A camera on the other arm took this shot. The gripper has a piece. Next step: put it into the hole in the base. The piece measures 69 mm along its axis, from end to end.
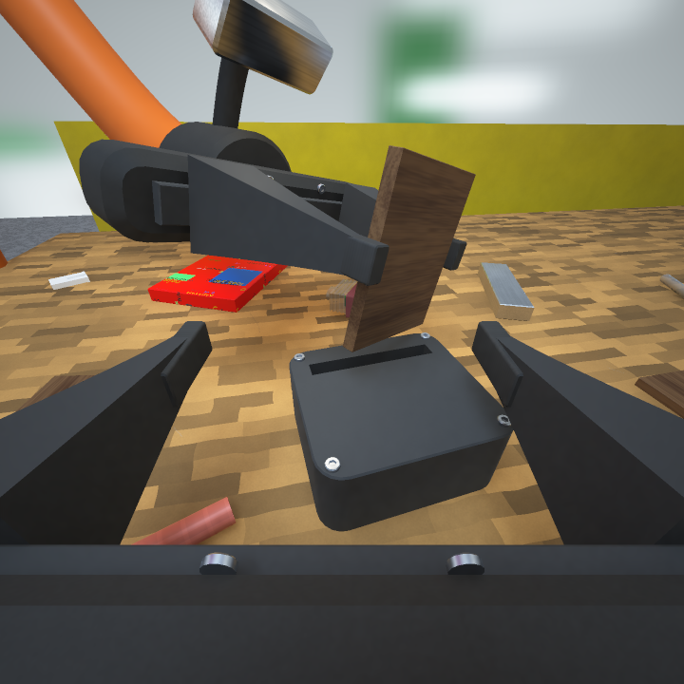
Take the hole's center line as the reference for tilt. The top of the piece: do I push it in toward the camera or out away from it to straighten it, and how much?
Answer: In toward the camera, 7 degrees
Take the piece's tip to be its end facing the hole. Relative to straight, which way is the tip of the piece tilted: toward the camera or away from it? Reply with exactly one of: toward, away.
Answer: toward
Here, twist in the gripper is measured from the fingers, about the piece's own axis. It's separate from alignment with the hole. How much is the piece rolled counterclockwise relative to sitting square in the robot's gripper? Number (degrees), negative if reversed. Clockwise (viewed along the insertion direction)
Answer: 0
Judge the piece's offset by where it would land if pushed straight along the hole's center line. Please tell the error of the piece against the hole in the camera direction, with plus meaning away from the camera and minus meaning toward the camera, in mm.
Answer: +5.0 mm
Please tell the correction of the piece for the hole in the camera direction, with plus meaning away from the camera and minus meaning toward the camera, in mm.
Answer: -5.0 mm
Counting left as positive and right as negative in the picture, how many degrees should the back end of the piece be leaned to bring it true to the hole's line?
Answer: 10°
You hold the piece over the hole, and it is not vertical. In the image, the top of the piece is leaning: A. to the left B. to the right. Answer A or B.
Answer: B
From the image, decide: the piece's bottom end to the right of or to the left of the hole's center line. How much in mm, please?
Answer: right, 5.9 mm
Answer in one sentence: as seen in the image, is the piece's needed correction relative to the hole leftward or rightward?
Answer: Its needed correction is leftward.
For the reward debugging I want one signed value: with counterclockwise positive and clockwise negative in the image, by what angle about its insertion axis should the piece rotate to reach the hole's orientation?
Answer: -30°
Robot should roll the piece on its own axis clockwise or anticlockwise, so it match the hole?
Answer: clockwise
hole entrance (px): (372, 358)
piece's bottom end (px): (387, 333)
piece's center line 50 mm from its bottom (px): (422, 218)
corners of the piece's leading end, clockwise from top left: (342, 346), (414, 319), (422, 324), (352, 352)
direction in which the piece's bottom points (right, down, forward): [-0.20, 0.86, 0.47]
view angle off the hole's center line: 53 degrees
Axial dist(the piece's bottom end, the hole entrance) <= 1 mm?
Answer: no
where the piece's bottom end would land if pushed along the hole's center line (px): (385, 353)
